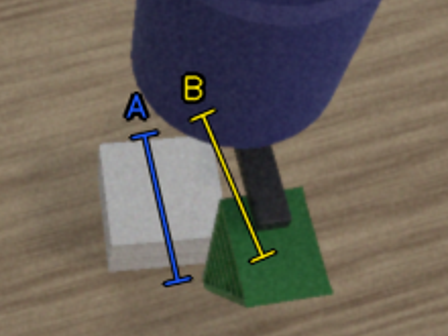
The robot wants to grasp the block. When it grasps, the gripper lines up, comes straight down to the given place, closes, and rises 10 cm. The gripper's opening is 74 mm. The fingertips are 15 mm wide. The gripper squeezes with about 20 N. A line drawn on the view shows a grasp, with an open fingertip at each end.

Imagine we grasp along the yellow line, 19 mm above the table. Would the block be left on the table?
Yes.
